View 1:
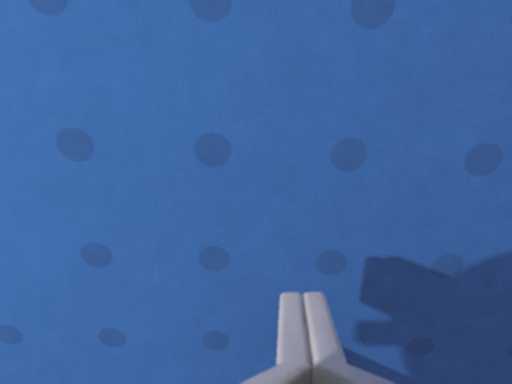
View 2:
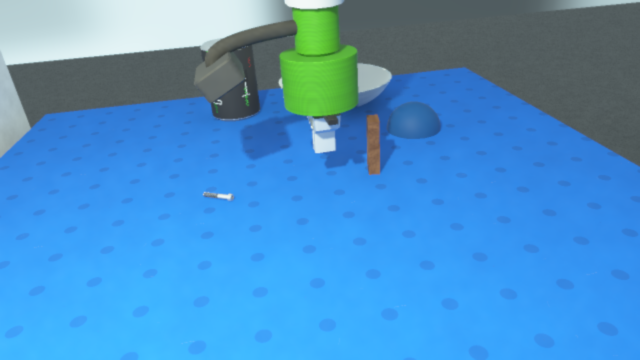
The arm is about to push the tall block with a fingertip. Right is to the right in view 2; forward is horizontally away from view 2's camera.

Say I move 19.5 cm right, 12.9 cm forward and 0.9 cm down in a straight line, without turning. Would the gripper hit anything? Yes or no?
Yes
